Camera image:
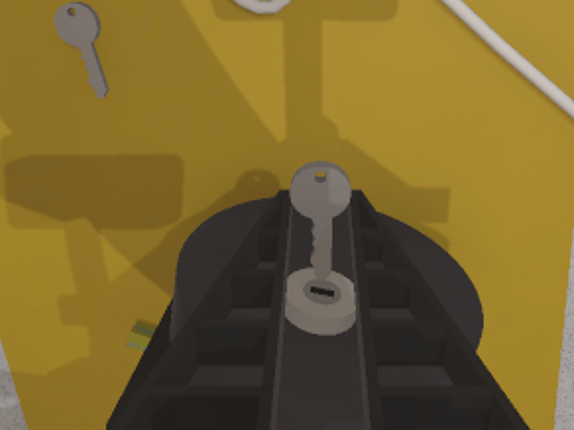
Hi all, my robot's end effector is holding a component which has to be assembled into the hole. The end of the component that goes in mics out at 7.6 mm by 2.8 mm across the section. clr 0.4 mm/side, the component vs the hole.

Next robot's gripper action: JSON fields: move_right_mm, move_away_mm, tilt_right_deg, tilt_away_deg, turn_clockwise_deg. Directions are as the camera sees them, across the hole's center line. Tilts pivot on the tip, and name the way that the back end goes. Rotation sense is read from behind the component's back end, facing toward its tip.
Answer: {"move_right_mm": 1.6, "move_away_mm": -0.7, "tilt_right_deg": 10, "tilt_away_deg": 3, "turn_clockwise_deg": 6}

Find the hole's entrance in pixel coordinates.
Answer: (322, 291)

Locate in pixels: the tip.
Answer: (320, 278)

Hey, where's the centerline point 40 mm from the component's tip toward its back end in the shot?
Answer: (320, 176)

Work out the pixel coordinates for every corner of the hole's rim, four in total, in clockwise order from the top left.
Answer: (311, 286), (334, 291), (333, 297), (310, 292)

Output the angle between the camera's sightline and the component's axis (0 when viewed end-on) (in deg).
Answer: 52°

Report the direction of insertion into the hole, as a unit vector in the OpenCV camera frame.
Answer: [-0.17, 0.92, 0.36]

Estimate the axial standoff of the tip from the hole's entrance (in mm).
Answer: 5 mm

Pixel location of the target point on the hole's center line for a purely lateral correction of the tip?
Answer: (324, 280)

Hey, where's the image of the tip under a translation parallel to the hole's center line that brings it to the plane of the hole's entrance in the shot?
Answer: (318, 289)

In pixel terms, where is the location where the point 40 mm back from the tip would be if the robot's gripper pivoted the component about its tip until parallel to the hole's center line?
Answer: (341, 176)
